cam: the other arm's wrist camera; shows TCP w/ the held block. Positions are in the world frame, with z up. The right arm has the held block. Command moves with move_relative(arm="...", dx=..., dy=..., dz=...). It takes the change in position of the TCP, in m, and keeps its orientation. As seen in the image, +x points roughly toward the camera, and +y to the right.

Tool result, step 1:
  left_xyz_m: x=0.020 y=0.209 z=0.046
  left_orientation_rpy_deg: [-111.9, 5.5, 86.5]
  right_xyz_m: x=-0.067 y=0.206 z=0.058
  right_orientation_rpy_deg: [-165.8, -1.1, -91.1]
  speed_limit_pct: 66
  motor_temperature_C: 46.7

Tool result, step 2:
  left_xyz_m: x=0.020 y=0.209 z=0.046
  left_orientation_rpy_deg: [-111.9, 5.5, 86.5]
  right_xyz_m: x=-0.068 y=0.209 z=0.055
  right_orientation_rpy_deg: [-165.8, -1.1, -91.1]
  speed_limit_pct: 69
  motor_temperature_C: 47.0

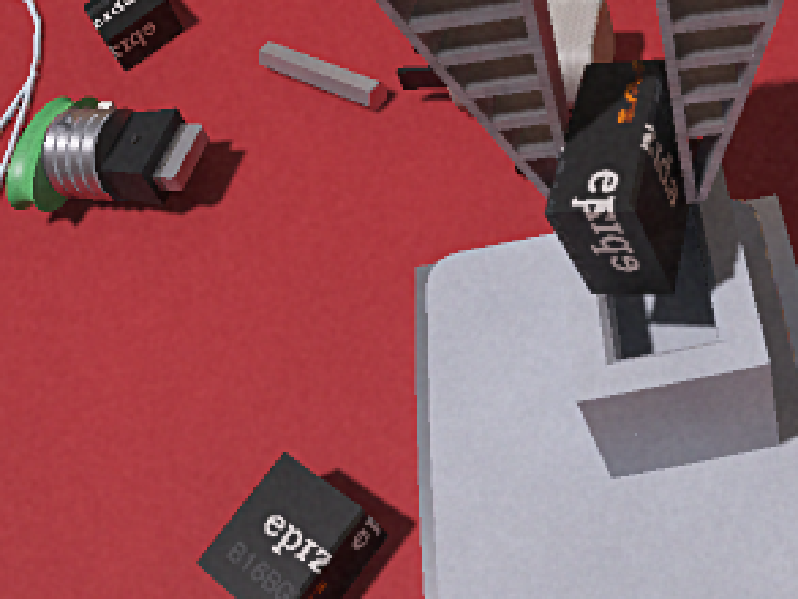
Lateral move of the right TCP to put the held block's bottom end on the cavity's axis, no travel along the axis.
move_relative(arm="right", dx=0.007, dy=0.000, dz=0.000)
